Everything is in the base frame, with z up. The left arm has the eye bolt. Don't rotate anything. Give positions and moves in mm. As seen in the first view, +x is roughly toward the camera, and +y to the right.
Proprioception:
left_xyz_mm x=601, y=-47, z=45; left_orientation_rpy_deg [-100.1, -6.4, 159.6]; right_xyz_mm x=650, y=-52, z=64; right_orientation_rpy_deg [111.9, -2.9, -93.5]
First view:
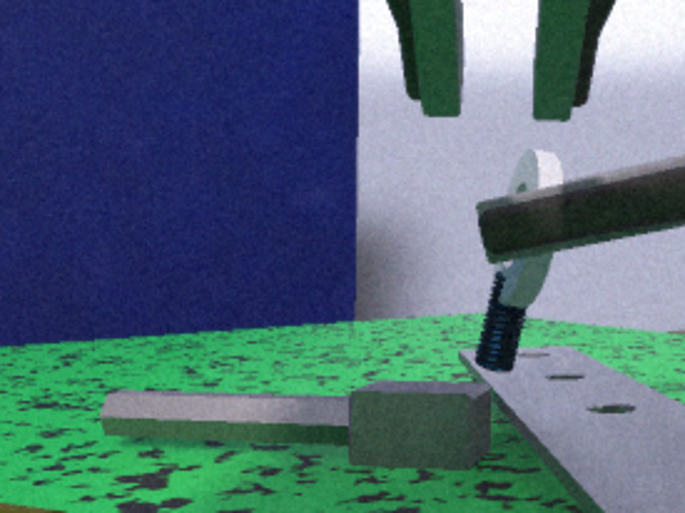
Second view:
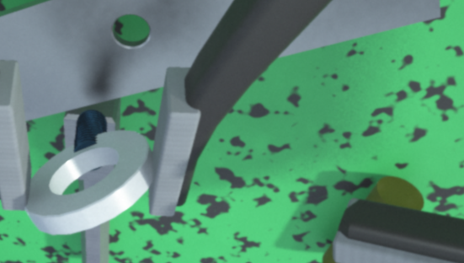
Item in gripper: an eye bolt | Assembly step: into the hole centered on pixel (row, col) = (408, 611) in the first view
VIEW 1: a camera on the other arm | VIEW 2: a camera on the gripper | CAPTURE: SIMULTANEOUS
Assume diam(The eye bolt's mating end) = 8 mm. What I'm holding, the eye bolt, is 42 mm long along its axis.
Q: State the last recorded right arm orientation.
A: [111.9, -2.9, -93.5]
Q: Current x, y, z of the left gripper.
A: x=601, y=-47, z=45
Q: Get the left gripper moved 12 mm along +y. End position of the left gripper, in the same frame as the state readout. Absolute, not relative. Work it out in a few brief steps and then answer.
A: Now at x=601, y=-47, z=45
Move by x=0, y=12, z=0
x: 601 + 0 = 601
y: -47 + 12 = -35
z: 45 + 0 = 45
Final answer: x=601, y=-35, z=45
